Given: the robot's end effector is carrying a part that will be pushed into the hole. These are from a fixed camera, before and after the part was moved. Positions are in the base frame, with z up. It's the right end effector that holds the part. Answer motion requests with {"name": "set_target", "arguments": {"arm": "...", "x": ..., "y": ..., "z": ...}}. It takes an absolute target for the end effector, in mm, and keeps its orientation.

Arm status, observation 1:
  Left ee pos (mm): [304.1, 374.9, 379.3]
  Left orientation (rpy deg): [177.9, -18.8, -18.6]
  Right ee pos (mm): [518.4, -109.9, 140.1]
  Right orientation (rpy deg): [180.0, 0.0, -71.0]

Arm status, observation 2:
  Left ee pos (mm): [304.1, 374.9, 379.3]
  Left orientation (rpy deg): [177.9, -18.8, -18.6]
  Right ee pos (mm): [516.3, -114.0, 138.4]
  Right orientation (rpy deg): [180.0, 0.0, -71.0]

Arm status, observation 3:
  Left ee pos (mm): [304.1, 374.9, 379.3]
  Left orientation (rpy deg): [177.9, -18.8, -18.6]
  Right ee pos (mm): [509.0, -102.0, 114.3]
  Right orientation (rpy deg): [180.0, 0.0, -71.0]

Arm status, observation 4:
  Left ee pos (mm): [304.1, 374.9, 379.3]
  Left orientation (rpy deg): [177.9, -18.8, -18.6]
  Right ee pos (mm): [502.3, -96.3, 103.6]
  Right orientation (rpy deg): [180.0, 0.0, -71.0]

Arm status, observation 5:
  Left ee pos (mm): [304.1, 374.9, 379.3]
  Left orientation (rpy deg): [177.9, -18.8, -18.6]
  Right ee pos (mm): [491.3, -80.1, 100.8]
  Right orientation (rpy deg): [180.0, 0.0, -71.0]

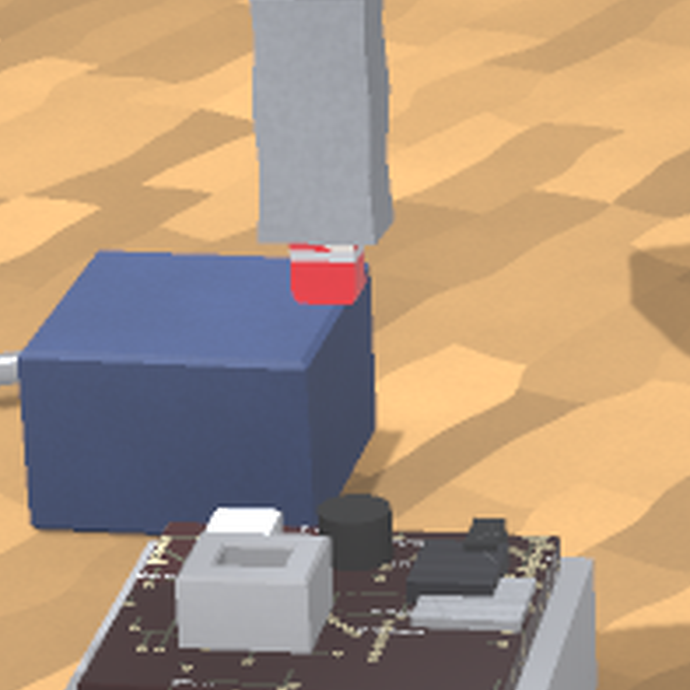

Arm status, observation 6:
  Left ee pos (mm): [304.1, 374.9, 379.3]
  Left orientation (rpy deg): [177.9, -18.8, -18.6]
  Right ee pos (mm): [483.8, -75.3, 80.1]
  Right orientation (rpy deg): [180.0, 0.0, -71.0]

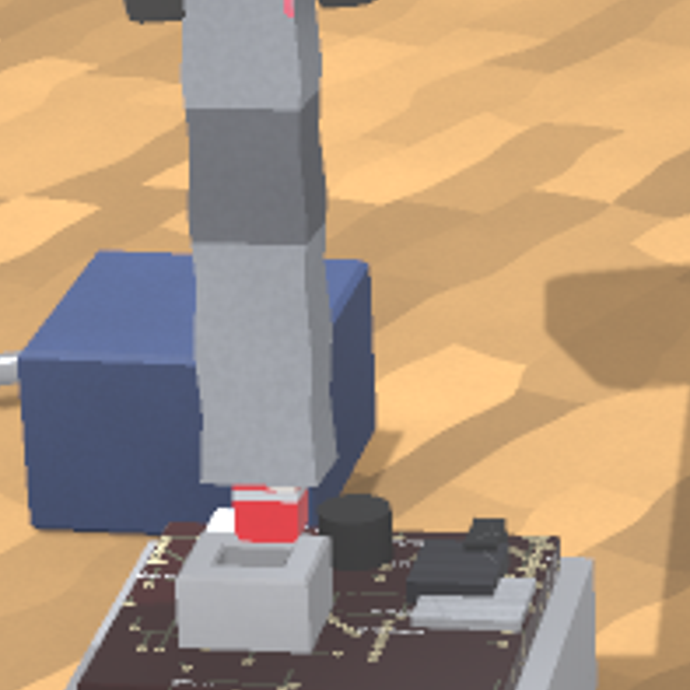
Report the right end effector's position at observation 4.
[502.3, -96.3, 103.6]

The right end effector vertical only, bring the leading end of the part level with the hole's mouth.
{"name": "set_target", "arguments": {"arm": "right", "x": 483.8, "y": -75.3, "z": 74.4}}

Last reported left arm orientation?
[177.9, -18.8, -18.6]
